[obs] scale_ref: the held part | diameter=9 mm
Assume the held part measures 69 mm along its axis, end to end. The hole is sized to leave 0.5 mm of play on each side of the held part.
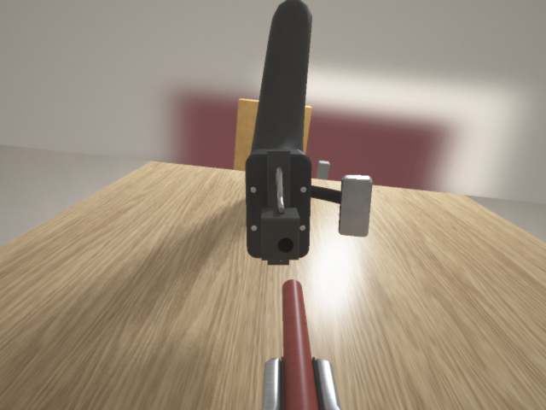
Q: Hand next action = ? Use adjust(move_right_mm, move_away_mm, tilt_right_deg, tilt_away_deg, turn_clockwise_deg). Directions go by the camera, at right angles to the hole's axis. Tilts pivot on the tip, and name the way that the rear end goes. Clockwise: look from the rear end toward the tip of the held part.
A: adjust(-0.3, 4.3, 2, 0, 0)
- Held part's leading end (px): [292, 288]
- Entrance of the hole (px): [285, 245]
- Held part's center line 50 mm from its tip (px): [298, 368]
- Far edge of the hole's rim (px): [286, 252]
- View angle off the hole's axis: 20.9°
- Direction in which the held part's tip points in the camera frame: [0.02, -0.24, 0.97]
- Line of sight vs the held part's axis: 28.0°
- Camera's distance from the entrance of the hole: 21.5 cm
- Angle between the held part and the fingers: 0.0°
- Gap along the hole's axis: 65.2 mm
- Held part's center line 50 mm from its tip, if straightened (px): [303, 368]
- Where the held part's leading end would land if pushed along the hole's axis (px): [285, 239]
